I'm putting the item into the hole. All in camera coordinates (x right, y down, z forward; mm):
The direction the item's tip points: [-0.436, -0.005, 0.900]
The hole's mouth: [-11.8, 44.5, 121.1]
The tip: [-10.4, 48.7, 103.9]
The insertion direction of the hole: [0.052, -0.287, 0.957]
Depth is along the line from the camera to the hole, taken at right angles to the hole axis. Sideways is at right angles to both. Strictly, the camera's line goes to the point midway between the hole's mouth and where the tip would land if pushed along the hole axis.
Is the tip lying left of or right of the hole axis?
right

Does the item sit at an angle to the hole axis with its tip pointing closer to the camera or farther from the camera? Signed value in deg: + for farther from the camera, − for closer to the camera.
22

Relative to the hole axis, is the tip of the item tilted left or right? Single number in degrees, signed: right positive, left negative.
-25

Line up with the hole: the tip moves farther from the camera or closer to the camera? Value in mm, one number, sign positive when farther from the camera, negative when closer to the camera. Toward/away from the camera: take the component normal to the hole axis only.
1
